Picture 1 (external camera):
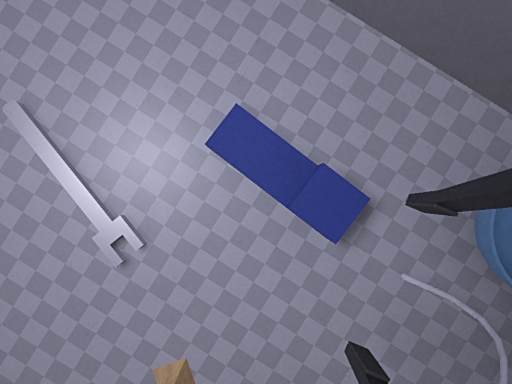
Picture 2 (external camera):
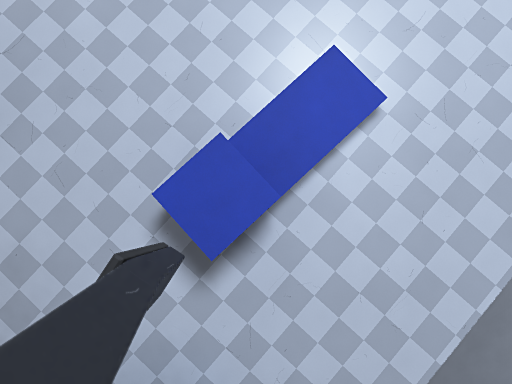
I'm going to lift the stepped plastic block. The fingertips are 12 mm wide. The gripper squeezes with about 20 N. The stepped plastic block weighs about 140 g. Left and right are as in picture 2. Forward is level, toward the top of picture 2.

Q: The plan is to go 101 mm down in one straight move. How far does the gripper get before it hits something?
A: About 91 mm
